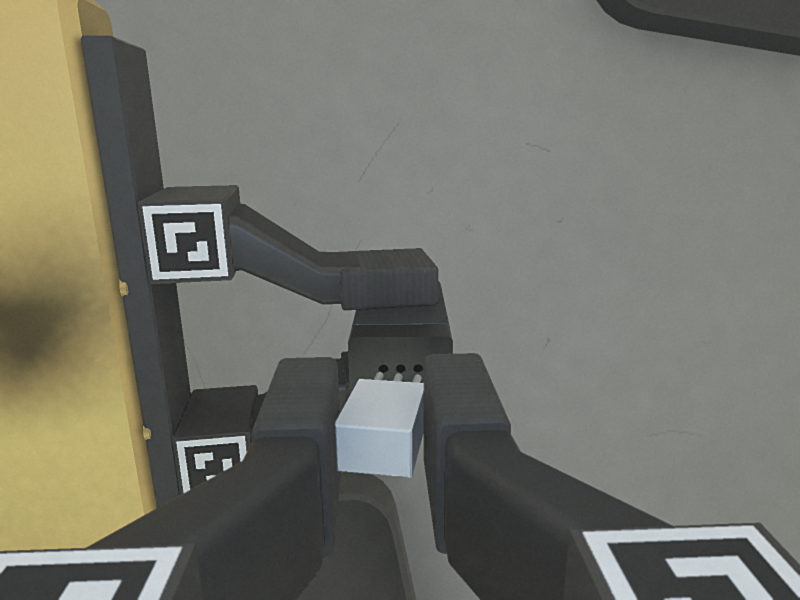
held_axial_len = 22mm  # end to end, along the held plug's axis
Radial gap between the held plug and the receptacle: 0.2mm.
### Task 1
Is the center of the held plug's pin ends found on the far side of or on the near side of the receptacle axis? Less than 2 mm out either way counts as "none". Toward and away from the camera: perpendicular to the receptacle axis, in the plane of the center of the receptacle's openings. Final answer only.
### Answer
near side
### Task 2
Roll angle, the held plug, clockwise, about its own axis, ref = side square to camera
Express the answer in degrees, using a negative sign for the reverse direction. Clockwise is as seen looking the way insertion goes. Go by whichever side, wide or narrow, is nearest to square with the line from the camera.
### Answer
-20
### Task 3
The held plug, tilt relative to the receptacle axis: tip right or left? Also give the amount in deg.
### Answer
right, 9°
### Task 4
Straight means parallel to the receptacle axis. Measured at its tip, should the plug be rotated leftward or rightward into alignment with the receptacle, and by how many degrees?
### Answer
Leftward, 9°
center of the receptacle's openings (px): [400, 377]
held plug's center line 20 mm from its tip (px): [376, 443]
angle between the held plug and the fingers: 12°
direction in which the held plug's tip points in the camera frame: [0.17, -0.30, 0.94]
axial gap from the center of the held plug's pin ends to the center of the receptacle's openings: 11 mm
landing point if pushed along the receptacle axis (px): [399, 361]
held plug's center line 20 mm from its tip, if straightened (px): [397, 444]
